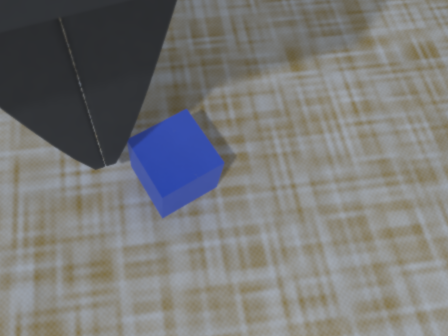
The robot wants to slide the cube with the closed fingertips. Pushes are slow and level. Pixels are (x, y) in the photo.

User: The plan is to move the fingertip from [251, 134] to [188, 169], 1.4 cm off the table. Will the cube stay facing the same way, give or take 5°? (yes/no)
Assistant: no
